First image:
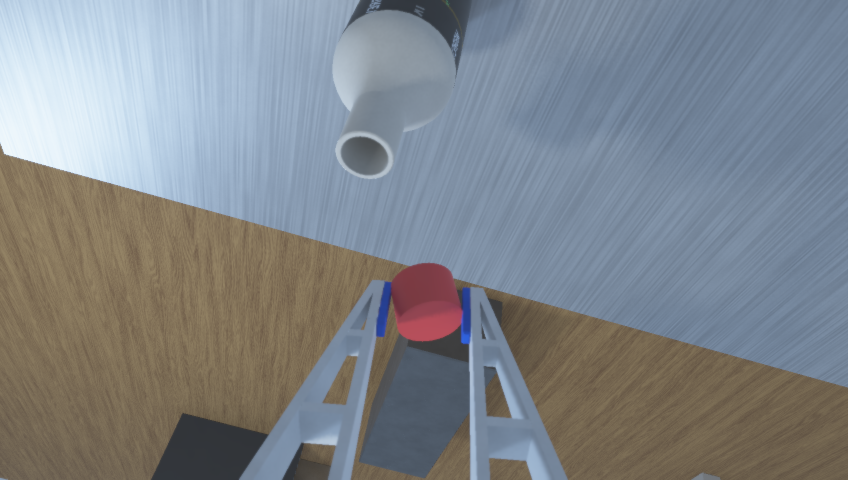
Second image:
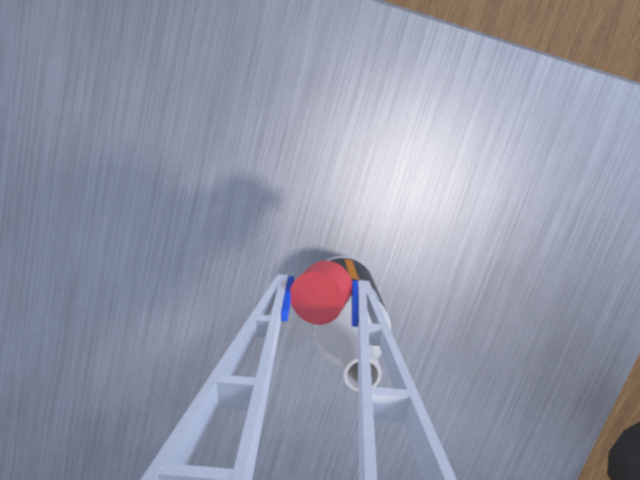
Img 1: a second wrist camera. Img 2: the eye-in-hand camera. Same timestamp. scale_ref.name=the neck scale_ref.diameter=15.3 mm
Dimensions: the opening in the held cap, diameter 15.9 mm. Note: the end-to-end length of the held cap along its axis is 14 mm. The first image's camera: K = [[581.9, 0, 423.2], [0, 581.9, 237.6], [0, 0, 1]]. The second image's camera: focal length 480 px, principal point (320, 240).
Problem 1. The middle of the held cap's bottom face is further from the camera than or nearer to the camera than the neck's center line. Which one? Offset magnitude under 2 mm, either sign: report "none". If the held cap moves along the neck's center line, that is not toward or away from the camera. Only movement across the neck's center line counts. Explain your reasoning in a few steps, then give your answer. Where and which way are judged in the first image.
The first image: leading end at (421, 283), neck at (364, 156)
The second image: leading end at (327, 285), neck at (362, 375)
Let g be the gap along the axis, d the offset away from the first image's camera, and s the offset to the right in the first image
s ≈ 23.9 mm
In the first image it looks 29.0 mm out along the axis: 0.65 g + 0.76 d - 0.09 s = 29.0
In the second image it looks -33.0 mm out along the axis: 0.53 g - 0.76 d - 0.39 s = -33.0
Solving: g = 6.3 mm, d = 35.6 mm
Answer: further
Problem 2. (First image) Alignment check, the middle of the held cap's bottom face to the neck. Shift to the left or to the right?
left
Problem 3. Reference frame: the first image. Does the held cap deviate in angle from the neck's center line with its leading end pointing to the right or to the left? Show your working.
Leading end at (421, 283)
10 mm back along its center line: (428, 310)
If it were straight, that would be at (416, 310)
The difference has a component of 11.1 px to the right
At about 3.52 px/mm, that's 11.1 / 3.52 = 3.2 mm
Its rear end leans asin(3.2 / 10) = 19° that way, so its leading end points to the left
Answer: left
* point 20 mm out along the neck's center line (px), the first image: (345, 209)
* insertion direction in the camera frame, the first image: [0.15, -0.71, 0.69]
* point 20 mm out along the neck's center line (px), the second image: (369, 405)
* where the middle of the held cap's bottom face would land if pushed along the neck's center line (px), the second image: (326, 279)
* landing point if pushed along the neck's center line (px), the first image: (425, 267)
